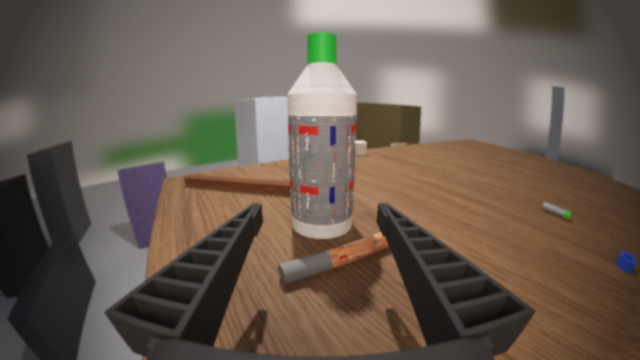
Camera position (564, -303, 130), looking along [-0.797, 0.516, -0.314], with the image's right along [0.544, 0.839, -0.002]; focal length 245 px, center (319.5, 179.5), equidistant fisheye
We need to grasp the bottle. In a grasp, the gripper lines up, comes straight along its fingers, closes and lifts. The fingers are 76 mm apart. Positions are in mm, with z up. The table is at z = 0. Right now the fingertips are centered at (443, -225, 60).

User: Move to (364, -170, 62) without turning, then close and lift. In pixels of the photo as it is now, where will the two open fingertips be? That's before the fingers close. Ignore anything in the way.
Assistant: (285, 169) and (359, 169)

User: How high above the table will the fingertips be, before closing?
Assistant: 62 mm

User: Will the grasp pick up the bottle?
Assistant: Yes.

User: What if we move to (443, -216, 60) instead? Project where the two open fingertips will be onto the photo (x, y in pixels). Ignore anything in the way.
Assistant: (275, 209) and (386, 209)

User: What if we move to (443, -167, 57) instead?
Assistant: (333, 198) and (424, 197)

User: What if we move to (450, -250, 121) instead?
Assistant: (216, 124) and (360, 120)

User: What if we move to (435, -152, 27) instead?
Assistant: (341, 222) and (421, 219)

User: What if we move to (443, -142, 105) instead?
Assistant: (360, 134) and (446, 138)

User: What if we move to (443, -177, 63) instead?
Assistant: (323, 193) and (419, 192)

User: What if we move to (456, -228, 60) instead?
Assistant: (265, 221) and (388, 220)

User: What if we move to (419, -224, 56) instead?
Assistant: (253, 204) and (354, 205)
